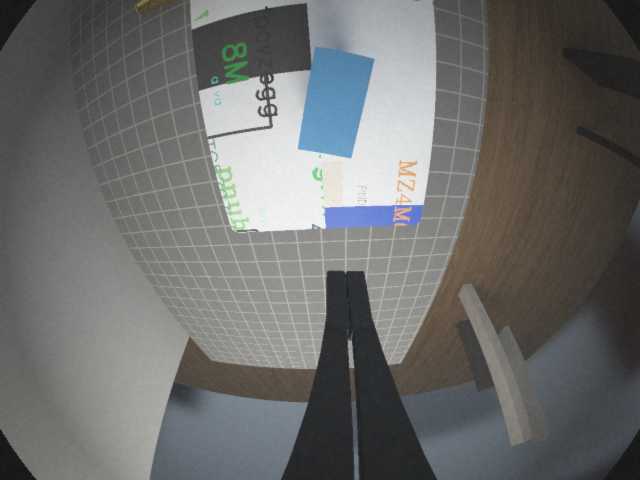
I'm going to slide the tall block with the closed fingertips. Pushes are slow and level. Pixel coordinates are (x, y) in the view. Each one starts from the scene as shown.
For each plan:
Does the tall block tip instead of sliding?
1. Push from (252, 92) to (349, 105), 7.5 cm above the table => Yes
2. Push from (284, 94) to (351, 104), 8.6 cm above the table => Yes
